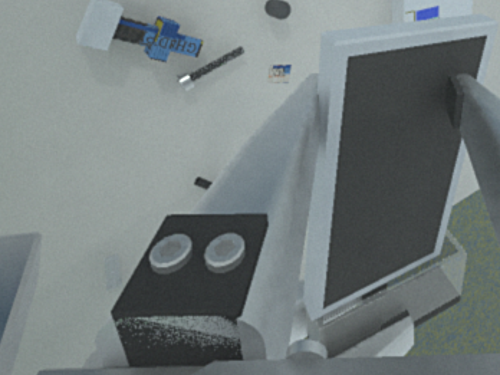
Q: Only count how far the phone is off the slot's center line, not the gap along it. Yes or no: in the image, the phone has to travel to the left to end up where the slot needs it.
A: No
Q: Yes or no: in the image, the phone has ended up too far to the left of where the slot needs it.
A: Yes
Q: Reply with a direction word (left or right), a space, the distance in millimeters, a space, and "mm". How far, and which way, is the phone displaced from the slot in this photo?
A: left 6 mm
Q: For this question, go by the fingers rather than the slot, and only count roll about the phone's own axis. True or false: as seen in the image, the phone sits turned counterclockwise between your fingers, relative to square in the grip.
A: True
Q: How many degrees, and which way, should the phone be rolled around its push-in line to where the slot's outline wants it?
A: 3° clockwise.
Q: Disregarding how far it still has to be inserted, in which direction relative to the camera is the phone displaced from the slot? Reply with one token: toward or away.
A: toward
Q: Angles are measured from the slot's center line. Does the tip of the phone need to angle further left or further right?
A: Further right
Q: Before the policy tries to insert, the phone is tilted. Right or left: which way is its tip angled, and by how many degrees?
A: Left, 5 degrees
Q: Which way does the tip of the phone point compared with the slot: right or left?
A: Left
